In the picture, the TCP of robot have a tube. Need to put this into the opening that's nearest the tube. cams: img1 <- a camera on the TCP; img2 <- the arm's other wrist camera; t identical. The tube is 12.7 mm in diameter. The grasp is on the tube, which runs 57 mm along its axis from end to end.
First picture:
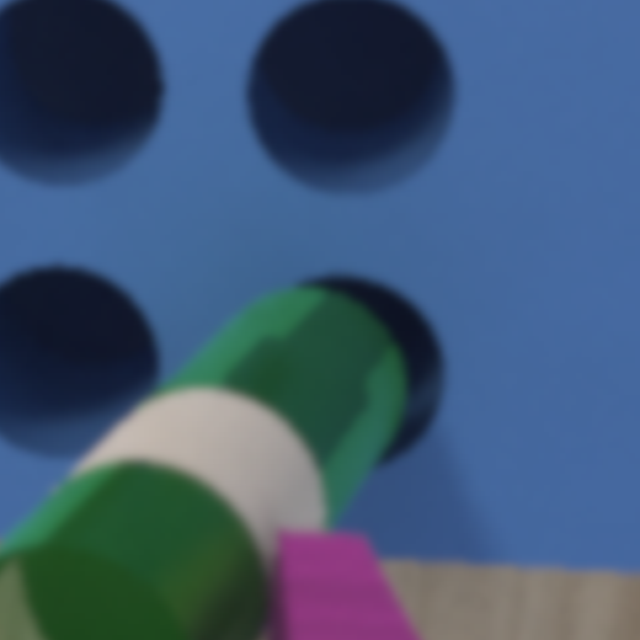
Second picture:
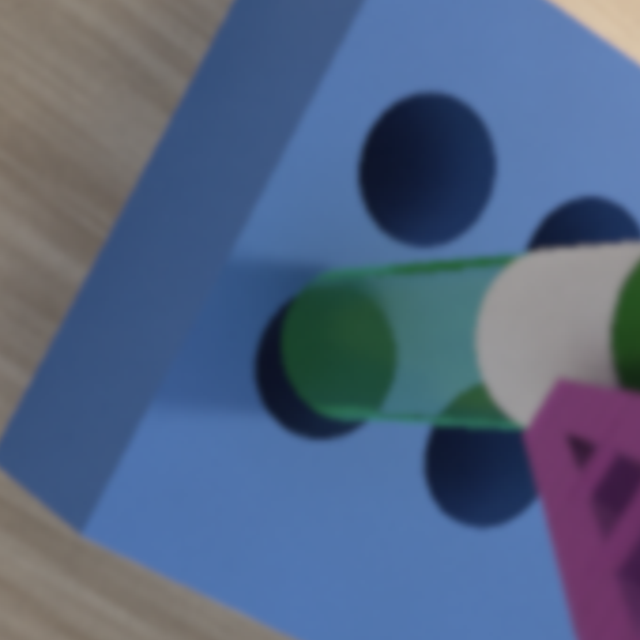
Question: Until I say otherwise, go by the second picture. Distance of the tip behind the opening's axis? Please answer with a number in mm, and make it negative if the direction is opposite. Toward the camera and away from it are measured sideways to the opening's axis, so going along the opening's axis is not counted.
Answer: 0

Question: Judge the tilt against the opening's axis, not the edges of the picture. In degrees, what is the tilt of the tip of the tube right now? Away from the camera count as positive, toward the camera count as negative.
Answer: -2°

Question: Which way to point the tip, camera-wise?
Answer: Away from the camera.

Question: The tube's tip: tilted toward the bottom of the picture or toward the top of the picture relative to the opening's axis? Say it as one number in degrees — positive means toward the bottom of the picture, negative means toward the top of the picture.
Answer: 10

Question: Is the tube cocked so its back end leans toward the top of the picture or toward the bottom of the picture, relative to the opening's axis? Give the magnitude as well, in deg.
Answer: 10° up
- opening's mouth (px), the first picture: (342, 374)
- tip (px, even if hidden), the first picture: (310, 379)
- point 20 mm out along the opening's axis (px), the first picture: (342, 460)
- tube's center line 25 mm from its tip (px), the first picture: (224, 484)
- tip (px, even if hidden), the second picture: (342, 343)
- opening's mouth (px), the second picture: (326, 363)
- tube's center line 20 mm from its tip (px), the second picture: (479, 341)
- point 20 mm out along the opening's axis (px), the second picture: (439, 407)
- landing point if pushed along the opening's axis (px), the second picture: (336, 341)
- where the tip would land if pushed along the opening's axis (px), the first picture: (310, 375)

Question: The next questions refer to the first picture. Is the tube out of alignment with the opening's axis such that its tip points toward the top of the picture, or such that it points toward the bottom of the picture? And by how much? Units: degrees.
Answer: 0°
